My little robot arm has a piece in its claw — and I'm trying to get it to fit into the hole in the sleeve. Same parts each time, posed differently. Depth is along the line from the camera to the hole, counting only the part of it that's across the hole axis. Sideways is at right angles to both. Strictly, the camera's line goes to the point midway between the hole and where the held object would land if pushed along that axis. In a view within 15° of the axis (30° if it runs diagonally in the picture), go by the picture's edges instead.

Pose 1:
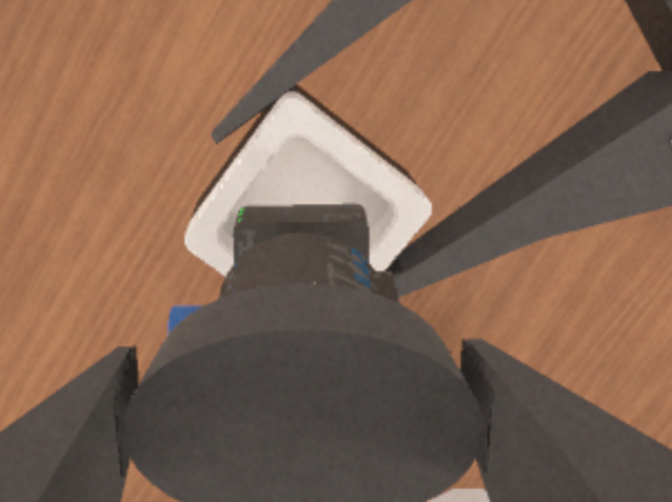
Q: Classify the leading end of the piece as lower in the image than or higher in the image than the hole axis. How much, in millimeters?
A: Lower, 5.3 mm
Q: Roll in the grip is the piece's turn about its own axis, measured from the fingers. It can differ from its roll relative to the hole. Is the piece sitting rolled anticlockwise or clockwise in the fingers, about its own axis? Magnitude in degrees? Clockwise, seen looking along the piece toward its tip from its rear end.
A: 0°

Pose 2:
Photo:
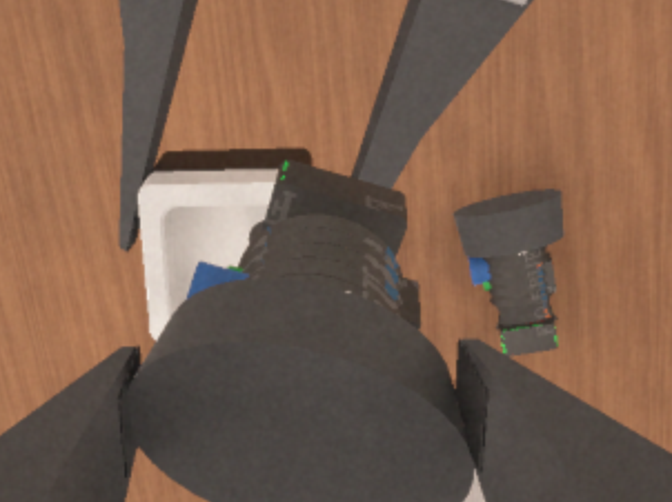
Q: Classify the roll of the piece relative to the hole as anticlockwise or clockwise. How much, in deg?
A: Clockwise, 17°
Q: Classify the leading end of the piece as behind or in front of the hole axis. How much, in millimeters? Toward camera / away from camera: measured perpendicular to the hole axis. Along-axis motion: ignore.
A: In front, 23.8 mm
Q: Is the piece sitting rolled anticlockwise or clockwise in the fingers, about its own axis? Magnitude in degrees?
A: Clockwise, 16°

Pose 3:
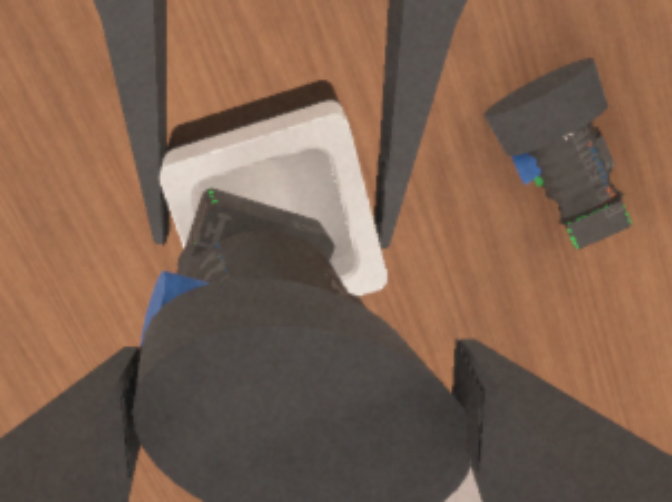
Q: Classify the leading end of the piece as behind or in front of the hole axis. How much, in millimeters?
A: Behind, 3.3 mm
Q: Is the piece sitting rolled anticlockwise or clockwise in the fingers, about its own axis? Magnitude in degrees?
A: Clockwise, 21°

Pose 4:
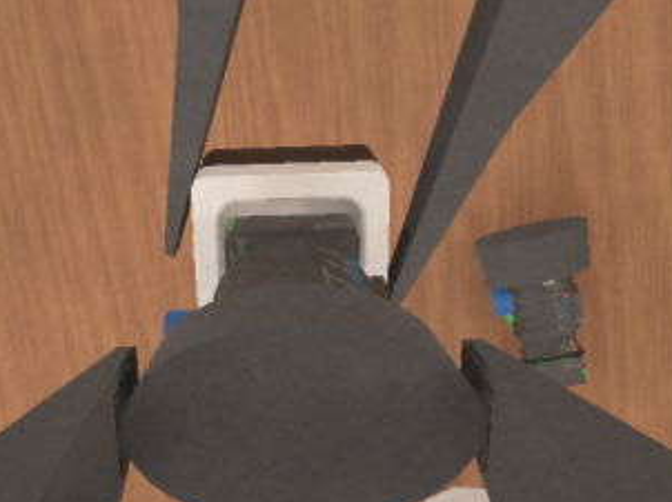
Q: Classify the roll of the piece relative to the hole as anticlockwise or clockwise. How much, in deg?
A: 0°
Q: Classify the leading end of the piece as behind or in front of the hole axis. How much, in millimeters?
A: 0.0 mm
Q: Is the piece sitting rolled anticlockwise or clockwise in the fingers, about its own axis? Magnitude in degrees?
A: 0°

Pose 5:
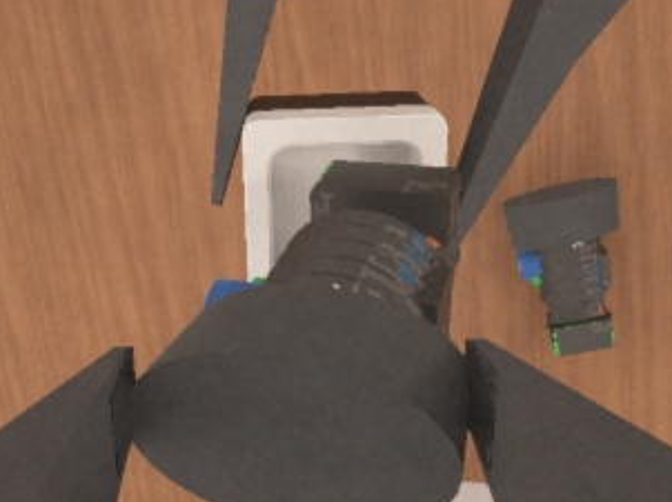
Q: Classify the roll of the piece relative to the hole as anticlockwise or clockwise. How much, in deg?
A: 0°
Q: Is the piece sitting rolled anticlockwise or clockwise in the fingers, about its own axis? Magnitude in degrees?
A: Anticlockwise, 2°
